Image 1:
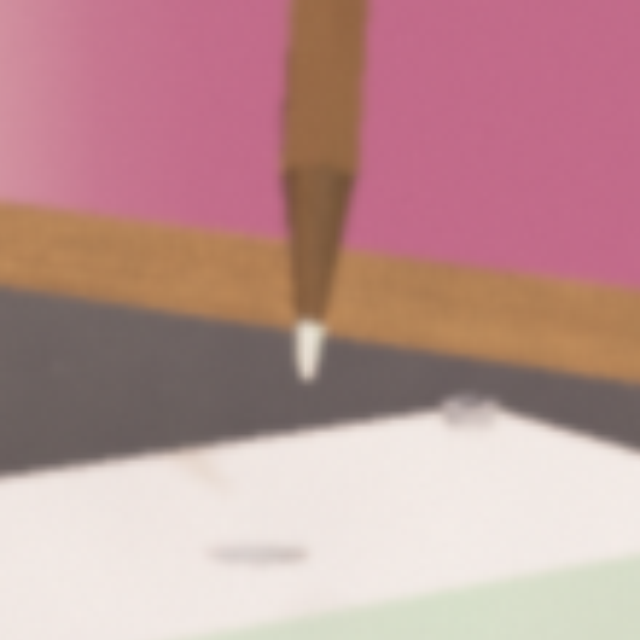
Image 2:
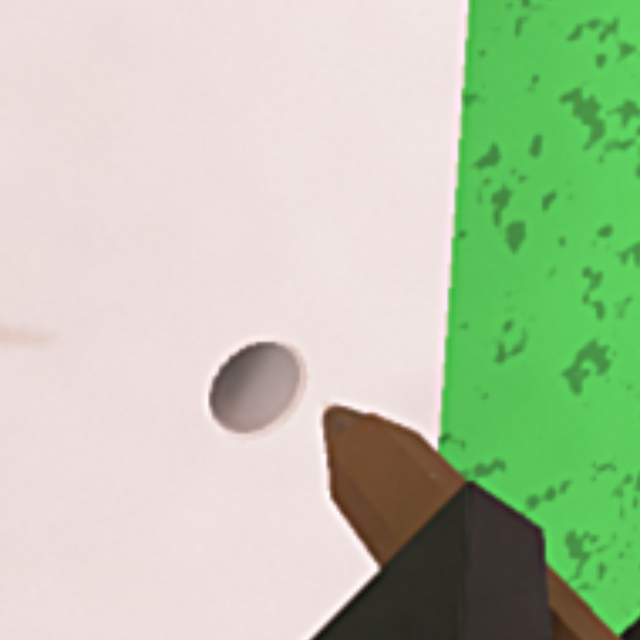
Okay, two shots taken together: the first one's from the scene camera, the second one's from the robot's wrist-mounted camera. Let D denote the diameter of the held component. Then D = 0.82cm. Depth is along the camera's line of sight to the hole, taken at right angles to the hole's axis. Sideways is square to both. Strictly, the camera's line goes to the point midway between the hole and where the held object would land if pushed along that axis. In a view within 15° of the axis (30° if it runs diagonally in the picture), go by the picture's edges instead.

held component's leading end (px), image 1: [307, 377]
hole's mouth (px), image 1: [258, 551]
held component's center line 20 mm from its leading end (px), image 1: [319, 165]
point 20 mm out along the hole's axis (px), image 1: [255, 339]
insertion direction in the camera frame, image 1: [-0.02, 0.92, 0.40]
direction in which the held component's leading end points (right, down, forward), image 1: [-0.06, 1.00, -0.02]
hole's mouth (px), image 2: [257, 390]
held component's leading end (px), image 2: [325, 405]
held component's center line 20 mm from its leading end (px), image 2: [377, 468]
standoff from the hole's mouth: 15 mm
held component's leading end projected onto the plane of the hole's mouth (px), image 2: [242, 328]
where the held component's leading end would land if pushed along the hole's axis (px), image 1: [308, 537]
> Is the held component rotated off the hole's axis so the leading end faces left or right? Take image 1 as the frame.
left
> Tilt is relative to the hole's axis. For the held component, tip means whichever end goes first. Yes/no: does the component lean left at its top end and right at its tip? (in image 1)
no
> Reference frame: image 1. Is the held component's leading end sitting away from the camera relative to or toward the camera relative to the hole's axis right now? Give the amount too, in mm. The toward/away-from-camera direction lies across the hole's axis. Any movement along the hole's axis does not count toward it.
5 mm away
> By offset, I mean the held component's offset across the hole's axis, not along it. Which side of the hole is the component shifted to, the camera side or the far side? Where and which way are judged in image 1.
The far side, 5 mm.
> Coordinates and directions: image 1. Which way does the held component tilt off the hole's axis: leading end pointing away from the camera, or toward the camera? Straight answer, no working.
toward
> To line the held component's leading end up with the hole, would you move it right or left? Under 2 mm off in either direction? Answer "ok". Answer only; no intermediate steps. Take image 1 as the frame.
left
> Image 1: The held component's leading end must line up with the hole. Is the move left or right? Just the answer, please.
left
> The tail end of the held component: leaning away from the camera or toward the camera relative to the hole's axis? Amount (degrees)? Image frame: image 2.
24° toward
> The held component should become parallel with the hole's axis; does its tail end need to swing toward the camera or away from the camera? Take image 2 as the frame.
away
